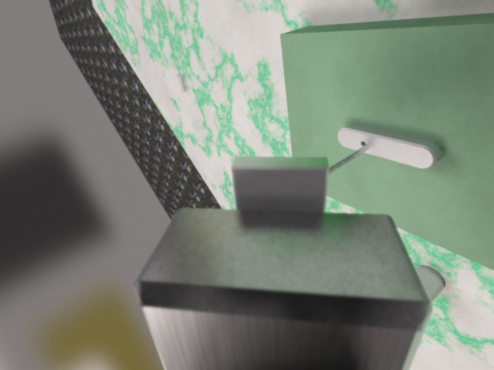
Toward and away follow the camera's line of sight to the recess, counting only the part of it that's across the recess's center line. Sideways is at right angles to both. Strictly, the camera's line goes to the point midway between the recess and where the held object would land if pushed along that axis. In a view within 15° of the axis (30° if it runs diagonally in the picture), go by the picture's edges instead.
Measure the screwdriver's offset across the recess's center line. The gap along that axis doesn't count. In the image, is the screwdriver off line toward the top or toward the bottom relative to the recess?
Toward the bottom
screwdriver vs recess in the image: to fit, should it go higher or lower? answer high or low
high
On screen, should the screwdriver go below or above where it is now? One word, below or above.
above
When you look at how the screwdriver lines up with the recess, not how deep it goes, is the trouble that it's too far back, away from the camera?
No
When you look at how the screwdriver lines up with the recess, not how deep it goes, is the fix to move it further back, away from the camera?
Yes
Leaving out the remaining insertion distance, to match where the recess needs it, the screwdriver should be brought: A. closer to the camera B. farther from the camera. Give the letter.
B
